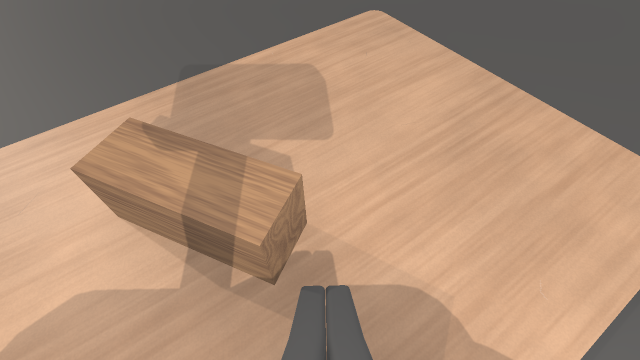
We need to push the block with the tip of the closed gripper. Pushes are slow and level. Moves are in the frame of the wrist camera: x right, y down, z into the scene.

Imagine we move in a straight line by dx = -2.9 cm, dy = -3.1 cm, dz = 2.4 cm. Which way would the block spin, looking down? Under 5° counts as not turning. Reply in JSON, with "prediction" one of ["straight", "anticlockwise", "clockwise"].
{"prediction": "anticlockwise"}

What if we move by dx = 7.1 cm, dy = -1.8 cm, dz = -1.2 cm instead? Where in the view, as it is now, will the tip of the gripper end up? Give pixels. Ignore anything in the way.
[573, 267]

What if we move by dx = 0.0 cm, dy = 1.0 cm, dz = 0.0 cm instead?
[325, 344]

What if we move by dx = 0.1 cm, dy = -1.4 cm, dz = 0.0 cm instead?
[328, 270]
